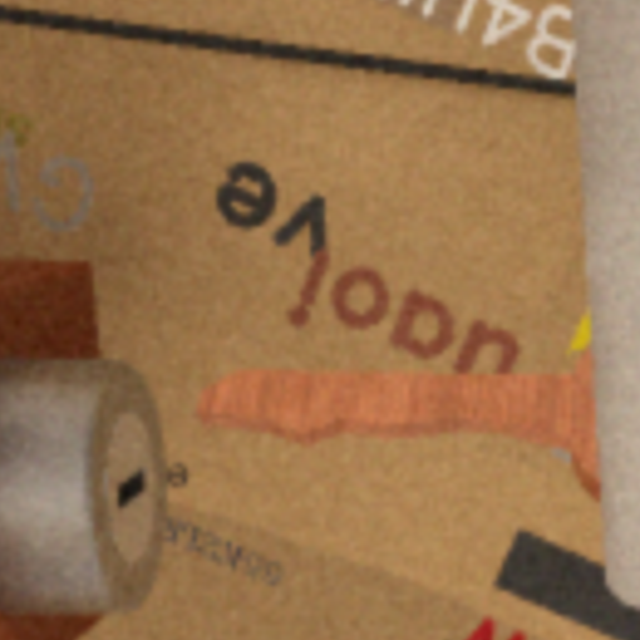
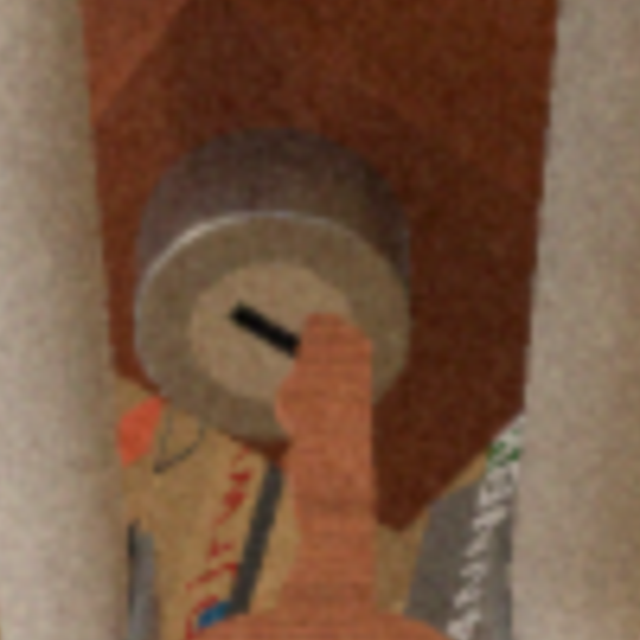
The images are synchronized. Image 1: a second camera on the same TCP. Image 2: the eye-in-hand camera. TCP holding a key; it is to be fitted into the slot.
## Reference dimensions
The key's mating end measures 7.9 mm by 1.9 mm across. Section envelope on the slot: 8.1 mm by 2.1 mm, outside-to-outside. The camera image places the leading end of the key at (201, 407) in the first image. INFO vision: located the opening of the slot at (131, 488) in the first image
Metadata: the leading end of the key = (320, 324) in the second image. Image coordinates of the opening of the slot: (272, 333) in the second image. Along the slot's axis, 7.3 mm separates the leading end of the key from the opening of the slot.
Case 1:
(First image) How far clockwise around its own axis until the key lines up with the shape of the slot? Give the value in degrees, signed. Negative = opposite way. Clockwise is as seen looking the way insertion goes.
36
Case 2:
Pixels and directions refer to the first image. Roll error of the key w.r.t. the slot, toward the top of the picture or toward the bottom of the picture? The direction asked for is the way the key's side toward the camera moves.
down
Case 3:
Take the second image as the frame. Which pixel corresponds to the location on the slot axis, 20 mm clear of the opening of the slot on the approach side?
(269, 496)
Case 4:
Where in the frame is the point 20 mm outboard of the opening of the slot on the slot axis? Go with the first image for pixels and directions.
(346, 492)
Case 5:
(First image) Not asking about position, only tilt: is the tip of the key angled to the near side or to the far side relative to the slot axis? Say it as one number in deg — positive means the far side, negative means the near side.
0
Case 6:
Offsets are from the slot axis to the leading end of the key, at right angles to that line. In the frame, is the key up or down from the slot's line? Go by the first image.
It's up from the line in the frame.
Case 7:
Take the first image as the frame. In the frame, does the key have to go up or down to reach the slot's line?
It has to go down in the frame.
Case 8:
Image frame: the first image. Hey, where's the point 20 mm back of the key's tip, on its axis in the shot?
(421, 411)
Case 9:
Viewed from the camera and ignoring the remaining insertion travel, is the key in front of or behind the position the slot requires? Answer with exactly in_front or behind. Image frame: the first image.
in_front
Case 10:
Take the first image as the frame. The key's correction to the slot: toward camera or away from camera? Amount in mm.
Away from camera, 2 mm.
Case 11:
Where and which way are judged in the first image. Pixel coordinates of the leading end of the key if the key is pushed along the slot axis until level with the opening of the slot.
(121, 406)
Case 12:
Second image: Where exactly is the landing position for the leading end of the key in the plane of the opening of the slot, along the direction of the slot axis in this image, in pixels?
(320, 266)
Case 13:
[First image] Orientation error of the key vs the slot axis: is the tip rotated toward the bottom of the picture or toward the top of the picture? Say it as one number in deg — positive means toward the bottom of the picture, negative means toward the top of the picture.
0
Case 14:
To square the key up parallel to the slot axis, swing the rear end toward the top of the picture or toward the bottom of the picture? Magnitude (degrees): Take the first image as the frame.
0°
